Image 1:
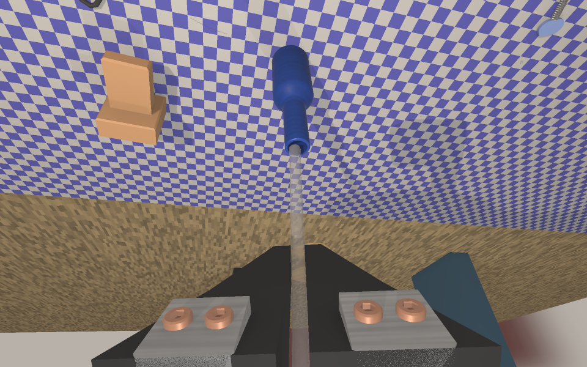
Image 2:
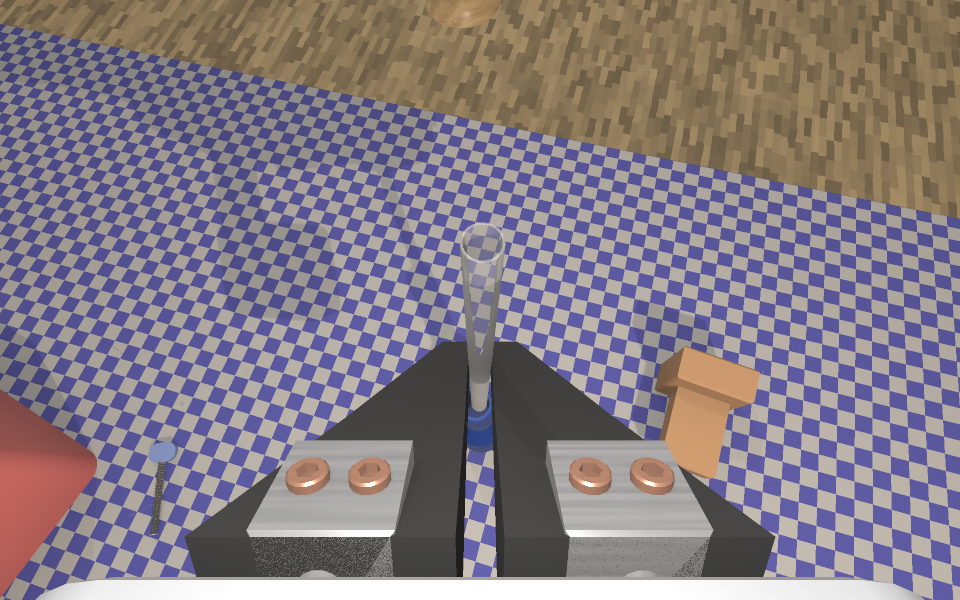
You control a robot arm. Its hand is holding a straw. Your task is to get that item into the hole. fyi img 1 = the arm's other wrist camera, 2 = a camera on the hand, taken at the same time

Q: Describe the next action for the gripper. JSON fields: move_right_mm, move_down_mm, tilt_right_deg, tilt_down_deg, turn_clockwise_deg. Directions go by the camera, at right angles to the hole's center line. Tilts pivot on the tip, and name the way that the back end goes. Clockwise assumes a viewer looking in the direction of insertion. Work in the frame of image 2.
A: {"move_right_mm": -1.4, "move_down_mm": -0.1, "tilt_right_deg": -2, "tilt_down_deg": 0, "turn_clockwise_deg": 0}

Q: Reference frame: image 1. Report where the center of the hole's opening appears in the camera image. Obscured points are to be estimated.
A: [297, 147]

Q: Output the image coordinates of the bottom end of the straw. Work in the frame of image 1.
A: [294, 148]

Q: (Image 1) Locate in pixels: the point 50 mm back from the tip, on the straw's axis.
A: [297, 237]

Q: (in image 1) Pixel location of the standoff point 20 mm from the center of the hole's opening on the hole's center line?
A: [300, 178]

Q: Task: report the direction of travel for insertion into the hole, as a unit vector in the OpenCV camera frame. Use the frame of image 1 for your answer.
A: [-0.05, -0.81, 0.59]

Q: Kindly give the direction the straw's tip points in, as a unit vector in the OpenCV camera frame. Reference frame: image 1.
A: [-0.02, -0.80, 0.59]

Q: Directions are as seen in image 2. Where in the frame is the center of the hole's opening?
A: [475, 403]

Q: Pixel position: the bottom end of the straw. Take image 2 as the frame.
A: [479, 403]

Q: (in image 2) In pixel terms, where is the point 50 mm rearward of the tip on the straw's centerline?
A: [479, 374]

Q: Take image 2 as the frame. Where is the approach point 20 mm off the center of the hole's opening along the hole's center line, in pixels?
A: [472, 393]

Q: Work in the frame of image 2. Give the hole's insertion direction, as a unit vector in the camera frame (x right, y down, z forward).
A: [0.03, 0.36, 0.93]

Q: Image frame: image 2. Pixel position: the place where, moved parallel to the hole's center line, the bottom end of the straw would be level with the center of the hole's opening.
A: [479, 403]

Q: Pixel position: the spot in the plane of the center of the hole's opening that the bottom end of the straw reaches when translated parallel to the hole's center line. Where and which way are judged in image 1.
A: [294, 147]
